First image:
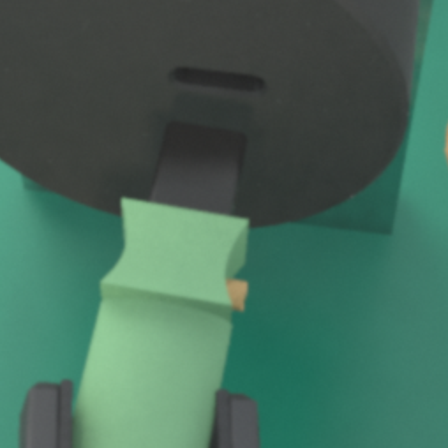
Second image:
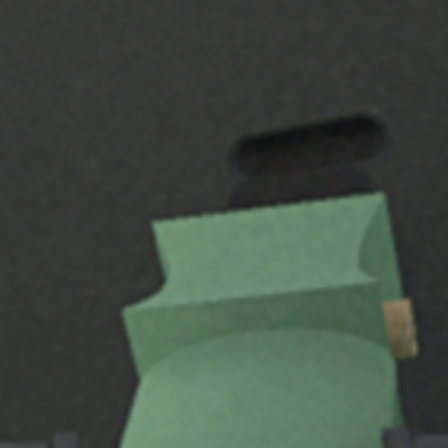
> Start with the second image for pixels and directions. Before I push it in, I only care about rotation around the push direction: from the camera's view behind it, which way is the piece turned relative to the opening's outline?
Clockwise
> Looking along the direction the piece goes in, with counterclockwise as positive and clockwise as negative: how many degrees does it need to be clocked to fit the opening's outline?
3.0°
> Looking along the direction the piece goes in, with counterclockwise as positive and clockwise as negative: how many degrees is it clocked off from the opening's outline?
-3.0°
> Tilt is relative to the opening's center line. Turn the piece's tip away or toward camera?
away
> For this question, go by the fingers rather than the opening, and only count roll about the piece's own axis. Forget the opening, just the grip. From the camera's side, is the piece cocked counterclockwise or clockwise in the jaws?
counterclockwise
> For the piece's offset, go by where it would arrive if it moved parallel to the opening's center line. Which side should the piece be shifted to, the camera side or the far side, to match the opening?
The far side, 0.8 mm.
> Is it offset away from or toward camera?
Toward
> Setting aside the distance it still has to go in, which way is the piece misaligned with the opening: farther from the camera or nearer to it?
Nearer
